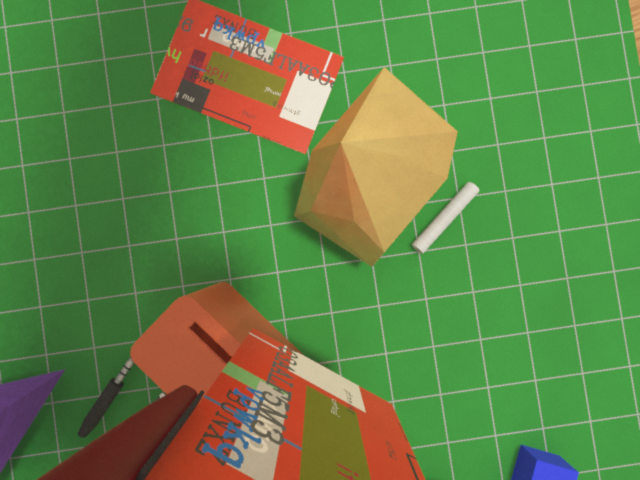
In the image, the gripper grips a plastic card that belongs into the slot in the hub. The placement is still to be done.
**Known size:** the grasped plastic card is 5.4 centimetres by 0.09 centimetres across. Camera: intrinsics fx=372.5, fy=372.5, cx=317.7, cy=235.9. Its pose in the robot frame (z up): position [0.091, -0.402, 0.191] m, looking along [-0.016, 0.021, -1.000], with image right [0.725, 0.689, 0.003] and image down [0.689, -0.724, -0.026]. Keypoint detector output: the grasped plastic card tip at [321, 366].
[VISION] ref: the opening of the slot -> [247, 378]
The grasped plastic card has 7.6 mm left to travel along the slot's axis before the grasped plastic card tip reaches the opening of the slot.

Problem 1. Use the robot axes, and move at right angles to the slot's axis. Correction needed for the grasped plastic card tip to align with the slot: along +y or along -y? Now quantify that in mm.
23.3 mm -y

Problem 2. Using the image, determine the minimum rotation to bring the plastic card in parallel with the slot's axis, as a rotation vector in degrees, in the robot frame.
[-1, -1, 0]

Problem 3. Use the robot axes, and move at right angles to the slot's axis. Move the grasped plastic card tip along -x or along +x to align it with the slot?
-x

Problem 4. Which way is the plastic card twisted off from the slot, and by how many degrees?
Counterclockwise, 15°

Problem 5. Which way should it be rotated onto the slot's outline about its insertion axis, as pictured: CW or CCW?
CW

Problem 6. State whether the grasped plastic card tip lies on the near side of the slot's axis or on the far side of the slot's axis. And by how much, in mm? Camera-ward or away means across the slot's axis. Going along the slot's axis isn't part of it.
13.3 mm to the near side

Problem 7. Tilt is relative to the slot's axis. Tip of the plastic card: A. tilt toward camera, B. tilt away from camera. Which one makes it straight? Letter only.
B

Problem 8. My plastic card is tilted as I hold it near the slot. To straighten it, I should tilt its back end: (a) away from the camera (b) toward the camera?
b

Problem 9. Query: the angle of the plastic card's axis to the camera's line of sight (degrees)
19

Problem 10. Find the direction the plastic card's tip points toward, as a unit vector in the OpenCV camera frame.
[0.00, 0.00, 1.00]

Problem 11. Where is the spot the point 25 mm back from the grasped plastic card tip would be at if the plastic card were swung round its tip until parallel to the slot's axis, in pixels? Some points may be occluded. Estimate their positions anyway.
[323, 396]

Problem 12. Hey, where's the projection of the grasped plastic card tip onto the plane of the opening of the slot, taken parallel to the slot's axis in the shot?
[321, 360]
